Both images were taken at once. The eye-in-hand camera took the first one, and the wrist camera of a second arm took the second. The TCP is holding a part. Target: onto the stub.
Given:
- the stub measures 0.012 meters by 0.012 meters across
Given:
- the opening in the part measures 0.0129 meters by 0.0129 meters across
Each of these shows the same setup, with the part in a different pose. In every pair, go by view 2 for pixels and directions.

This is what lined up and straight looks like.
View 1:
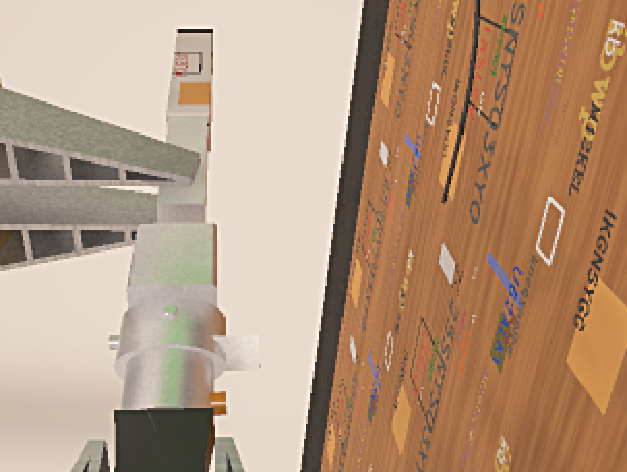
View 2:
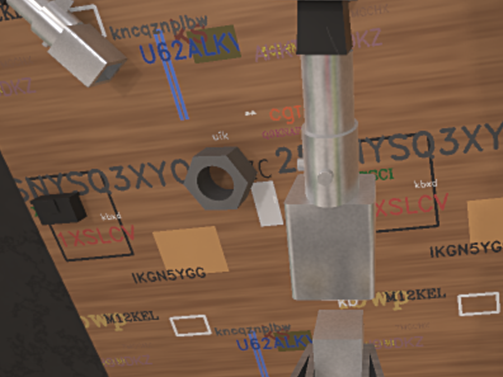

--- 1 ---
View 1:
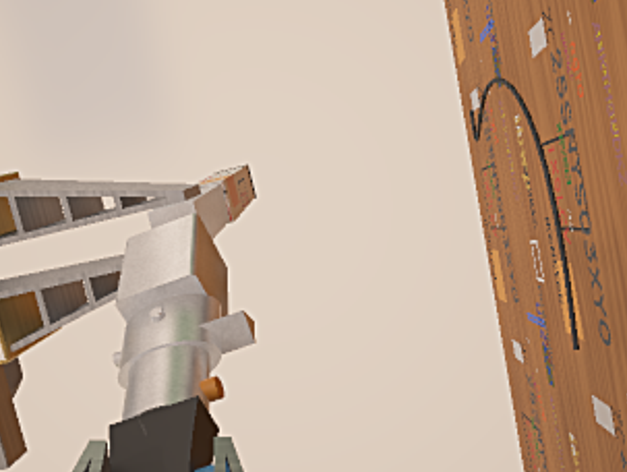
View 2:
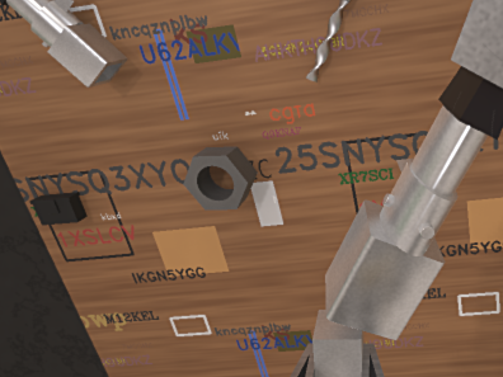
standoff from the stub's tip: 5 mm

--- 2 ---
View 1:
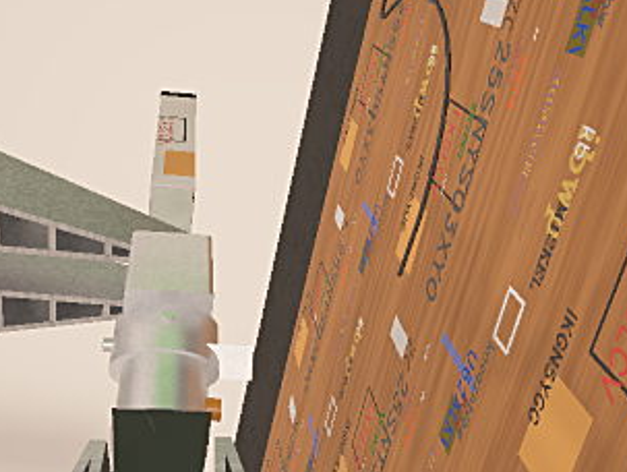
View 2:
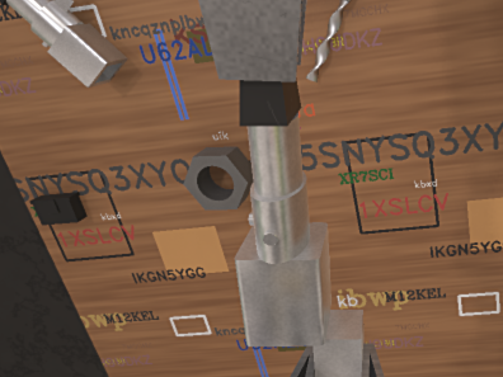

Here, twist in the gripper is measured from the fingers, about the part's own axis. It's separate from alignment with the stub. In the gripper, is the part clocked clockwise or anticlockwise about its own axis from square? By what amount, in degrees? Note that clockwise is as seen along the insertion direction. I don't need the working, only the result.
clockwise, 6°

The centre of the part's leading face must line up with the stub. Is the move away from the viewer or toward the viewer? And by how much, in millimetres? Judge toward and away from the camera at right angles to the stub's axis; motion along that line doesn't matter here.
toward, 3 mm
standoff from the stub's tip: 0 mm
